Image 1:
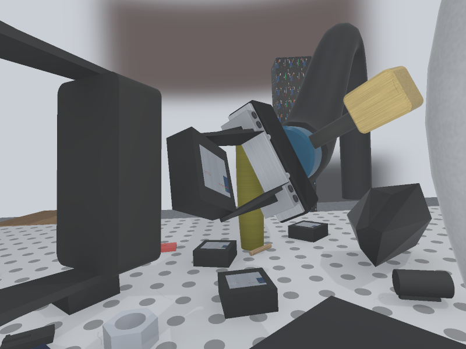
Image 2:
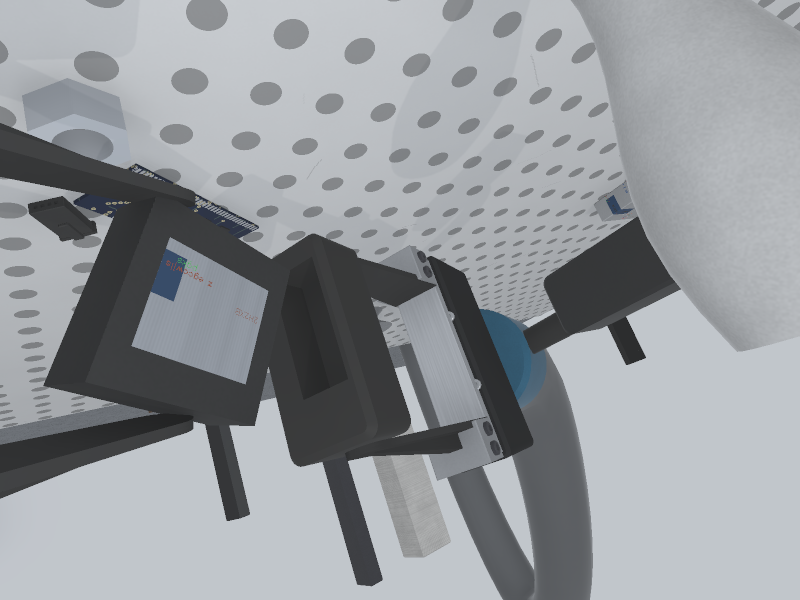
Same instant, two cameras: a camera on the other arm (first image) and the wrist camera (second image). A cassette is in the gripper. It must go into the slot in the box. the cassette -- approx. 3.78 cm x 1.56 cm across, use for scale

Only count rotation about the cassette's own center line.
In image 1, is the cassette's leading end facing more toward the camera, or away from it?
toward
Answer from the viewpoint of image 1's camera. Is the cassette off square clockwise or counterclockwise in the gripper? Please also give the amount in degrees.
clockwise, 8°
